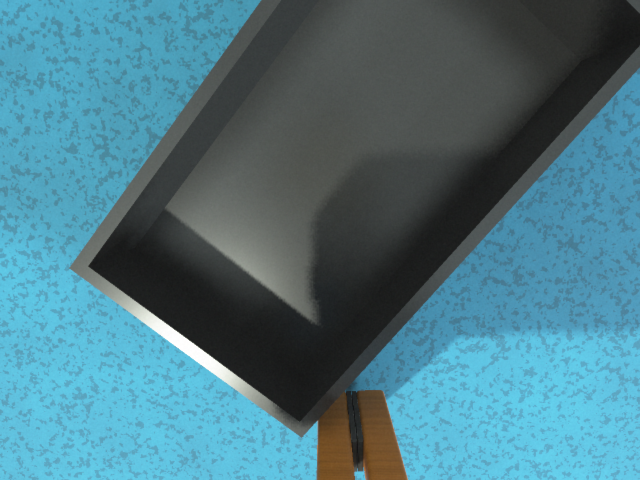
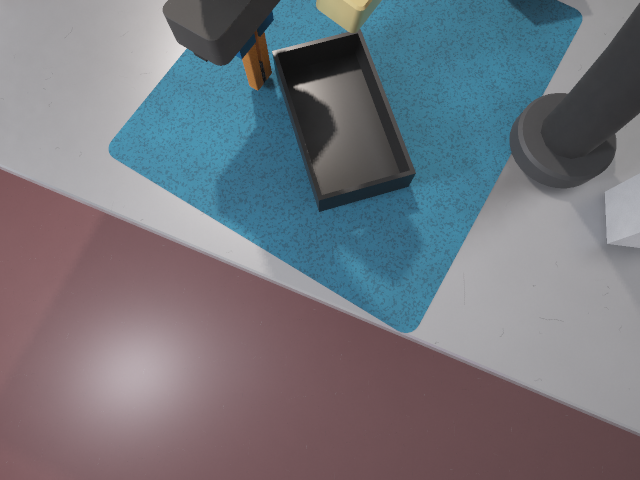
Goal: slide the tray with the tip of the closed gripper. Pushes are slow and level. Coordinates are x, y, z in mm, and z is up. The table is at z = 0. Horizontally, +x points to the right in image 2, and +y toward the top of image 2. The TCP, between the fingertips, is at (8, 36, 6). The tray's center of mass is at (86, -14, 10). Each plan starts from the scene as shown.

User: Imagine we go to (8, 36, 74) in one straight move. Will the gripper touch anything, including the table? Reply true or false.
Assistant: false

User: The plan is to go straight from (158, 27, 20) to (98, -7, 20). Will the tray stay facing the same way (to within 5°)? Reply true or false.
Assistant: true

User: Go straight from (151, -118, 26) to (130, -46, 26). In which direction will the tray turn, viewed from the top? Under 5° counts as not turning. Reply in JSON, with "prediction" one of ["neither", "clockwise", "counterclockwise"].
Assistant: {"prediction": "counterclockwise"}
